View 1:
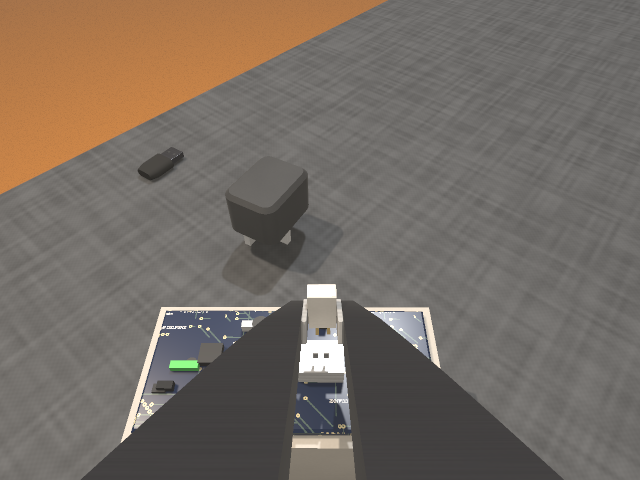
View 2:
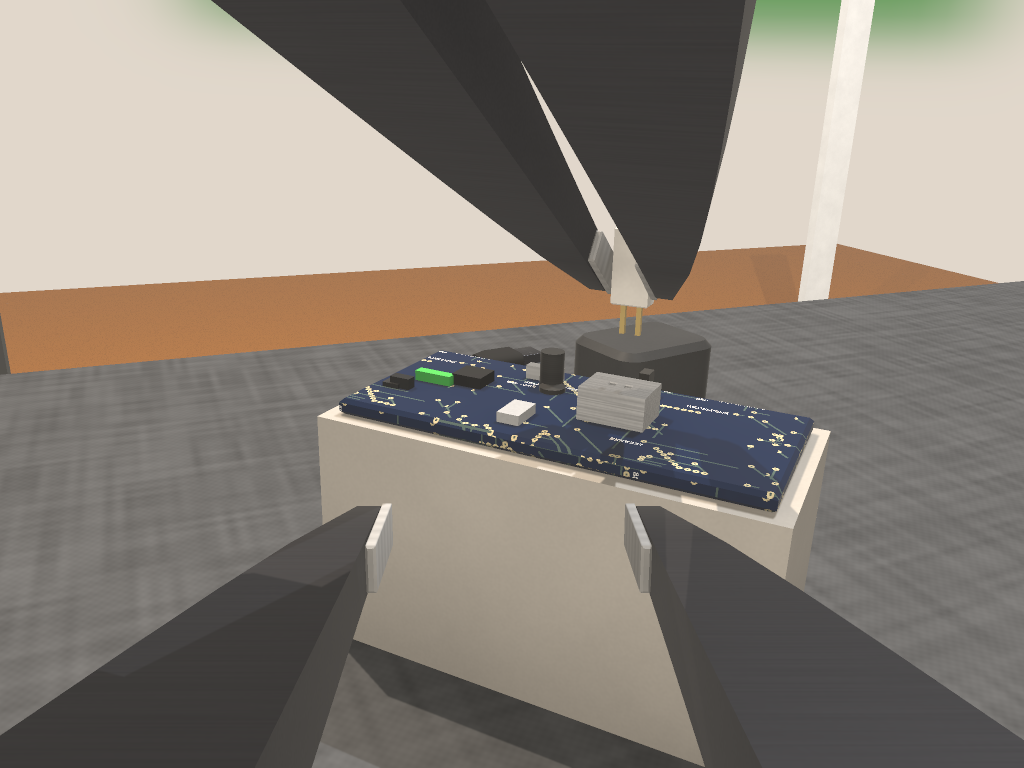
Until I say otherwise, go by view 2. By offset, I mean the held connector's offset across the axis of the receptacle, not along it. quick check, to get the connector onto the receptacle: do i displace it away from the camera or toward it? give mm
toward the camera, 1.8 mm
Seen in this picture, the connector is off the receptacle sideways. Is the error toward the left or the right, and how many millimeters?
Toward the right, 1.2 mm
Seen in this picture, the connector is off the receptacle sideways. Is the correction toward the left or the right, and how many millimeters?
Toward the left, 1.2 mm
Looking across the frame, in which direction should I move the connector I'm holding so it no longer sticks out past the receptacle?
To the left.
